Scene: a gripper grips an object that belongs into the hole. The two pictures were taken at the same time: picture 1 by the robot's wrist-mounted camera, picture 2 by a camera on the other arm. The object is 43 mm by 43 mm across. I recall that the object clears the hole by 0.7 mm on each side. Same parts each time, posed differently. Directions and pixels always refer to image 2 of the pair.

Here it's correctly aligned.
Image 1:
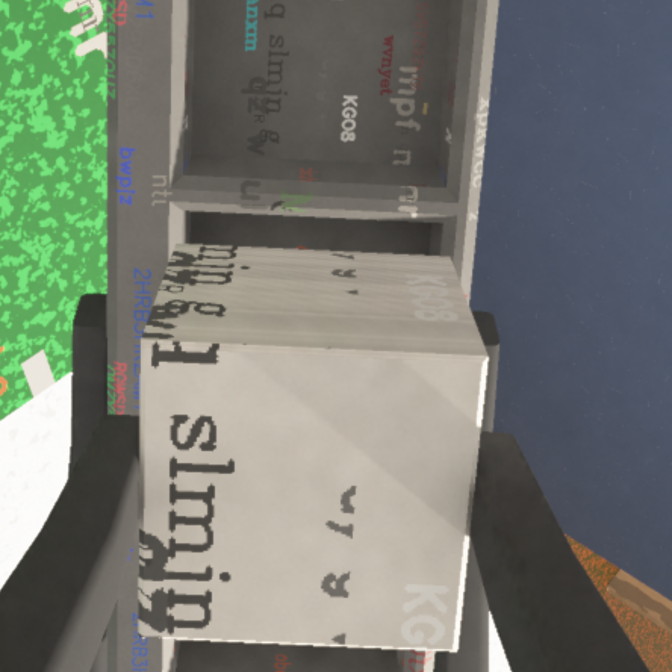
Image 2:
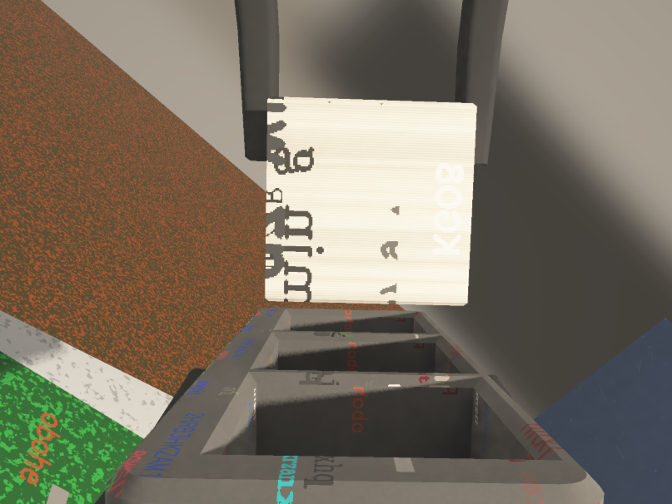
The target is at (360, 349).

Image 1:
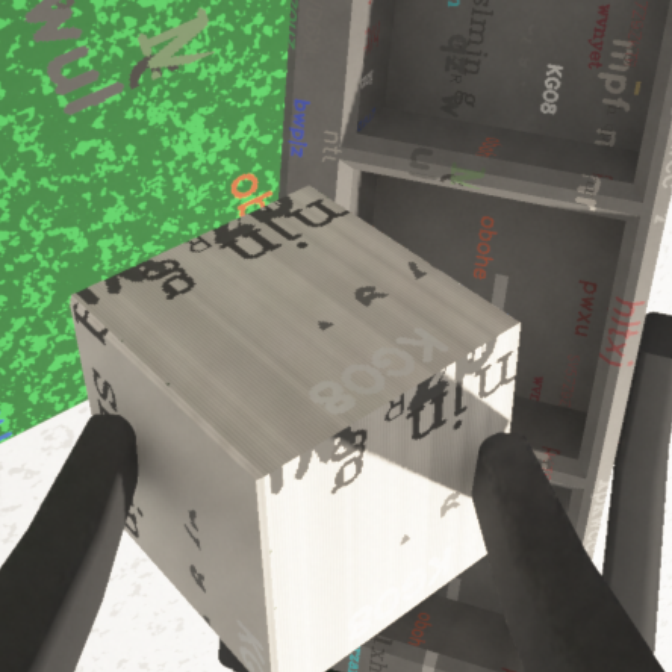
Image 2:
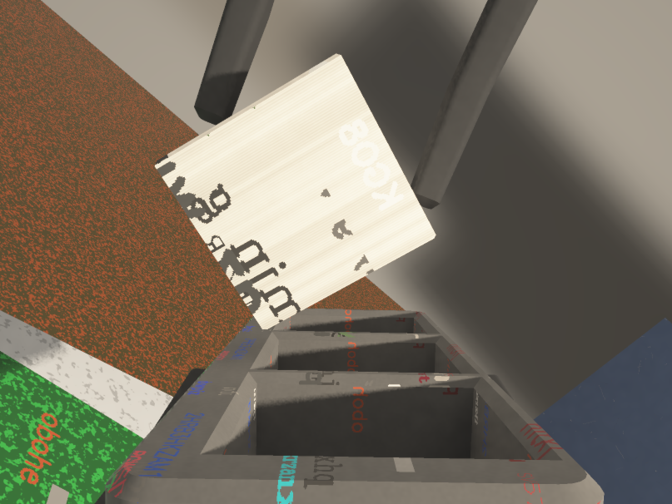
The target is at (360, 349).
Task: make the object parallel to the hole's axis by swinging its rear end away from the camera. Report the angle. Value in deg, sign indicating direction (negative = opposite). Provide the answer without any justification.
+15
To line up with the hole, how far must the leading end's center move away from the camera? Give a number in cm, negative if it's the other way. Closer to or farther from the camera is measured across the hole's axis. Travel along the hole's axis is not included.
-0.3
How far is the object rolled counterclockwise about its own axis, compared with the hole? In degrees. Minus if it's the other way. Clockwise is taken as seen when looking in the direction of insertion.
-2
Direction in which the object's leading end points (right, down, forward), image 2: [0.49, 0.82, 0.31]

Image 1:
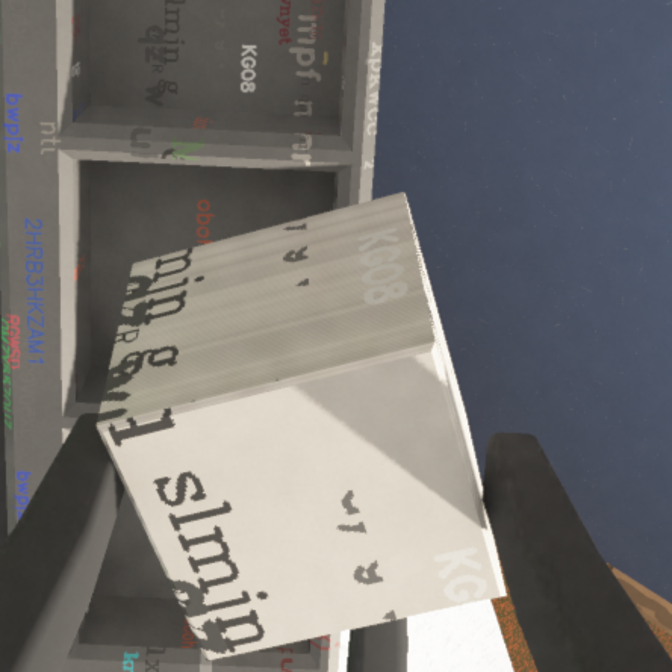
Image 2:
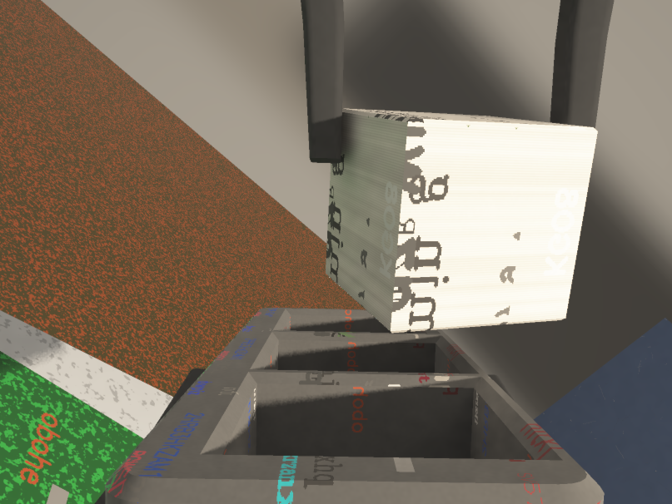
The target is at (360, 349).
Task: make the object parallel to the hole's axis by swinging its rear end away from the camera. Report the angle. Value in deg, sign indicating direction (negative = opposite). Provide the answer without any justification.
+11
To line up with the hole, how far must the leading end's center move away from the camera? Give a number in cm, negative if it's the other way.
0.0
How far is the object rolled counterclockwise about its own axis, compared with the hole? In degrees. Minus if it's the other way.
+19
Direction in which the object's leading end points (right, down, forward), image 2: [-0.06, 0.95, 0.31]

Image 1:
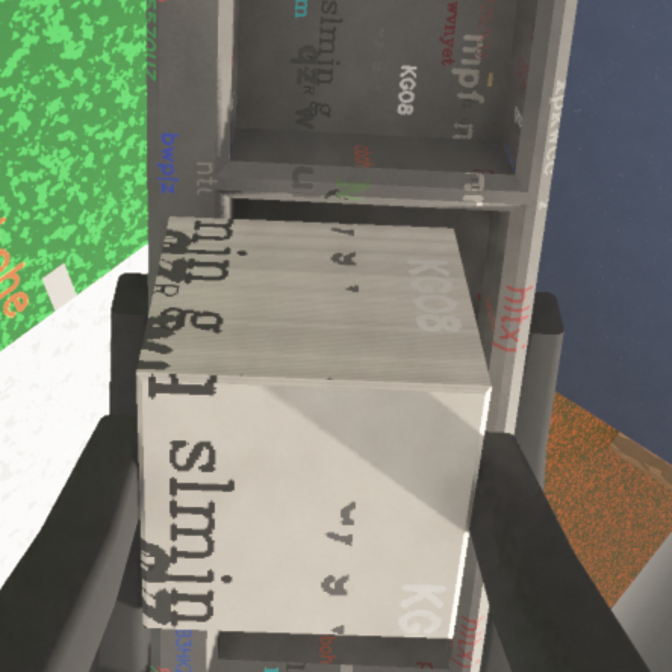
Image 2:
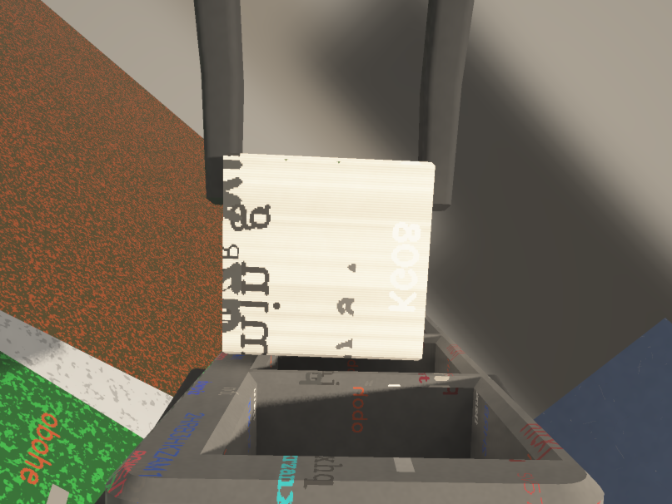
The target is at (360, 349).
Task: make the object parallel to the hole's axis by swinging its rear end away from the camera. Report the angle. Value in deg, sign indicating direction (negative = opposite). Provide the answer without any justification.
+5
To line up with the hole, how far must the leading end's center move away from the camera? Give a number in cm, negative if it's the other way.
-0.1
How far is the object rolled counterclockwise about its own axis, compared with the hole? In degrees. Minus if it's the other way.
0
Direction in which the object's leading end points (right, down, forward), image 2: [-0.04, 0.98, 0.19]
